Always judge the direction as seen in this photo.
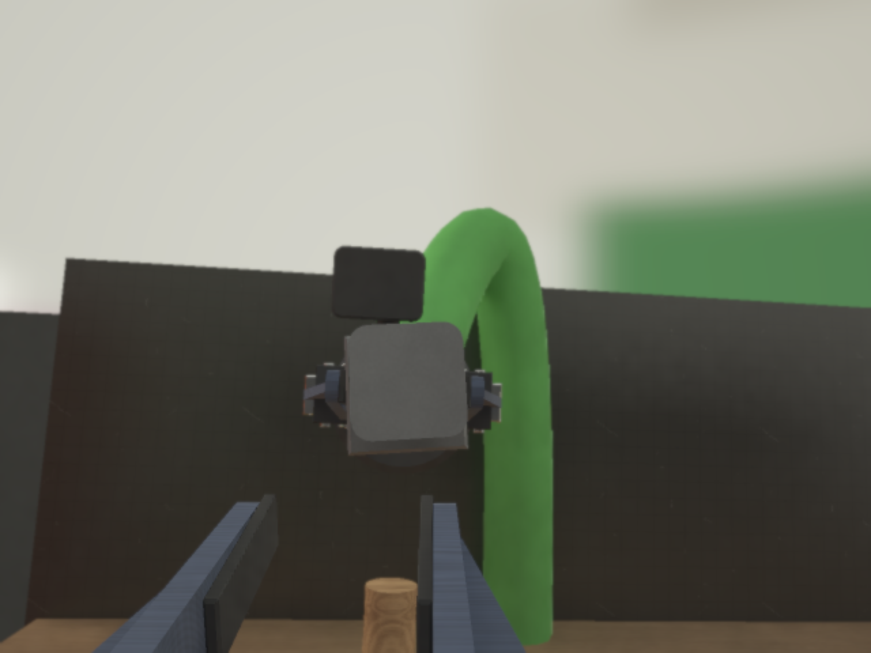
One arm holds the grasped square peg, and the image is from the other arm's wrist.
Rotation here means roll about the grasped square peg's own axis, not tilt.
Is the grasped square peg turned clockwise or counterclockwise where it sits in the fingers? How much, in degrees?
Counterclockwise, 5°
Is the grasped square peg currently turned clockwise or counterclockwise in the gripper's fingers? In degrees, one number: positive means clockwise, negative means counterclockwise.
-5
